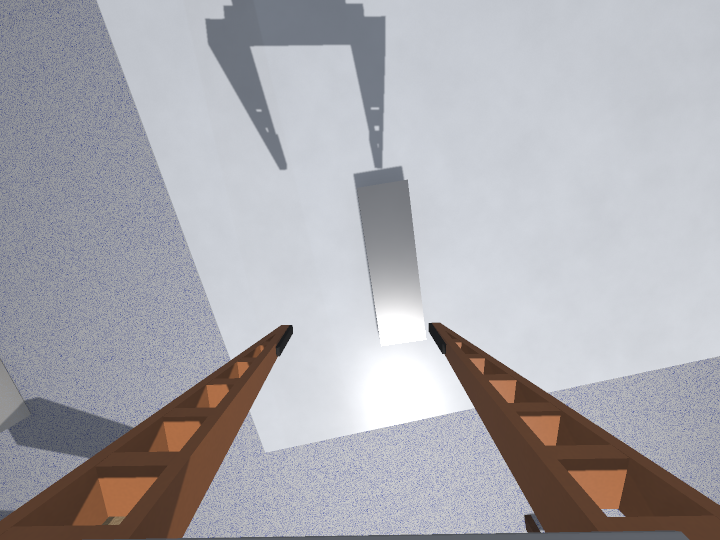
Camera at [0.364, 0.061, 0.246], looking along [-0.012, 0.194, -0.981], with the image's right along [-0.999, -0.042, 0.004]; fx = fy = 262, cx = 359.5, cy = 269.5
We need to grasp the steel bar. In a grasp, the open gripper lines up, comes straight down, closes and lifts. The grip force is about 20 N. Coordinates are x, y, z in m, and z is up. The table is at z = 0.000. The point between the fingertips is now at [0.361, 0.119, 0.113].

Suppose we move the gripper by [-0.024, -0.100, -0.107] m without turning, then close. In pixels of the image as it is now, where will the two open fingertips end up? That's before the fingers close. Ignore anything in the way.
[350, 170] and [435, 169]

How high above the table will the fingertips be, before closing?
0.007 m

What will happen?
The fingers miss it, and close on air.

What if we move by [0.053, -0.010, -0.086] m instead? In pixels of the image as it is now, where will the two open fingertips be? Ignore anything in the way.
[255, 273] and [341, 272]

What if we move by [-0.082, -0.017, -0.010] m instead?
[441, 299] and [569, 297]

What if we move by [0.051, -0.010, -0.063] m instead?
[246, 280] and [342, 278]

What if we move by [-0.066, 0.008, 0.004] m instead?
[415, 350] and [553, 348]

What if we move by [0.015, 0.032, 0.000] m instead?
[266, 381] and [396, 379]

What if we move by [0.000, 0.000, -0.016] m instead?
[299, 318] and [421, 316]

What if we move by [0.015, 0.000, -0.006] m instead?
[268, 323] and [398, 321]
